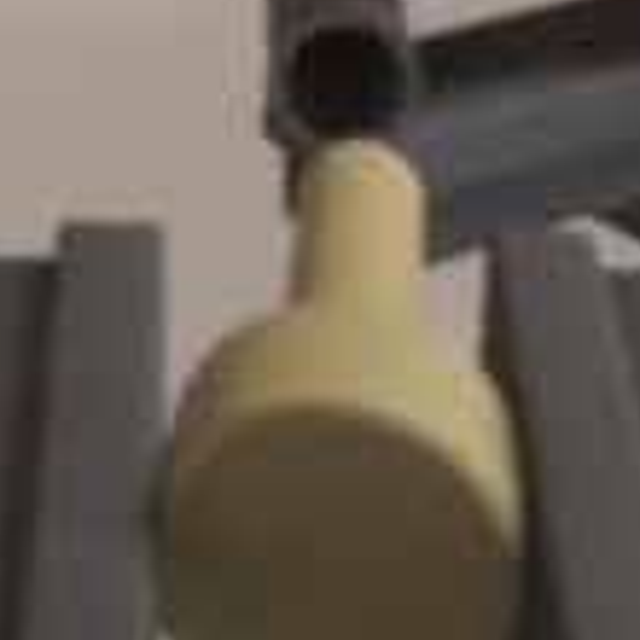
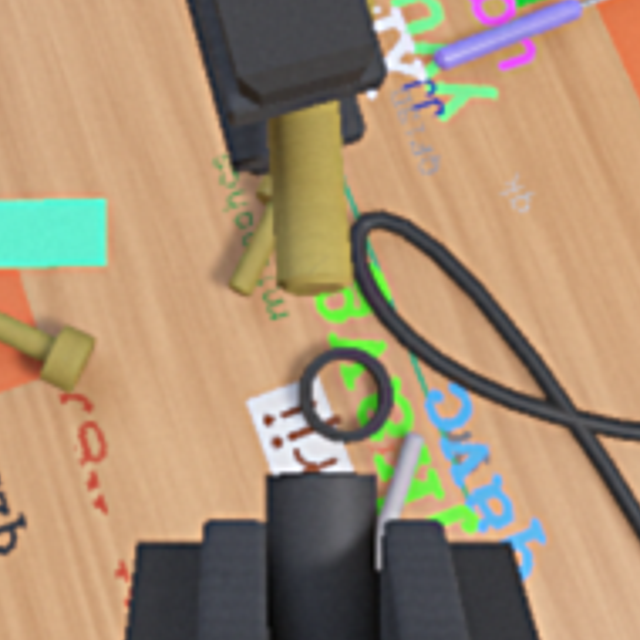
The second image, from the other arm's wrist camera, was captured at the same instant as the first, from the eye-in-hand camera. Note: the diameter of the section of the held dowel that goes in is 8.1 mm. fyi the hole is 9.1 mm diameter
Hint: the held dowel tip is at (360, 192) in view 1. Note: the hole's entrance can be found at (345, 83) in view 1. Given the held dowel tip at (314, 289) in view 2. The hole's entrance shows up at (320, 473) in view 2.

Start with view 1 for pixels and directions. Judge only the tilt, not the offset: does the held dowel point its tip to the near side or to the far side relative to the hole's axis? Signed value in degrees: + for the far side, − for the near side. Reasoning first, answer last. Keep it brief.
Tip at (360, 192)
30 mm back along its center line: (341, 457)
If it were straight, that would be at (396, 433)
The difference has a component of 18.4 px to the far side
At about 18.15 px/mm, that's 18.4 / 18.15 = 1.0 mm
Its back end leans asin(1.0 / 30) = 2° that way, so its tip points to the near side
So: -2

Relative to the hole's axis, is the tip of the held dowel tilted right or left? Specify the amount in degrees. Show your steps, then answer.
Tip at (360, 192)
30 mm back along its center line: (341, 457)
If it were straight, that would be at (396, 433)
The difference has a component of 58.1 px left
At about 19.1 px/mm, that's 58.1 / 19.1 = 3.0 mm
Its back end leans asin(3.0 / 30) = 6° that way, so its tip points right
So: Right, 6°

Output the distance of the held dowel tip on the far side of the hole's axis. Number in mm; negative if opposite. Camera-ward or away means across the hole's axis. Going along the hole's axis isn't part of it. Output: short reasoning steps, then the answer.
View 1: tip at (360, 192), hole at (345, 83)
View 2: tip at (314, 289), hole at (320, 473)
Let g be the gap along the axis, d the offset away from view 1's camera, and s the offset to the right in view 1
s ≈ 0.0 mm
In view 1 it looks 7.0 mm out along the axis: 0.36 g + 0.93 d = 7.0
In view 2 it looks 18.7 mm out along the axis: 1.0 g - 0.02 s = 18.7
Solving: g = 18.7 mm, d = 0.3 mm
So: 0.3
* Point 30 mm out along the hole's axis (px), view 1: (372, 265)
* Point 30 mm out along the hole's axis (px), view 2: (316, 184)
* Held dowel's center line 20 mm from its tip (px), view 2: (302, 112)
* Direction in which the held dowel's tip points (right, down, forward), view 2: [0.05, 0.94, -0.34]
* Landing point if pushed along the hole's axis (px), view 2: (317, 473)
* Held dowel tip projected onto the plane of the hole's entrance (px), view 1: (345, 88)
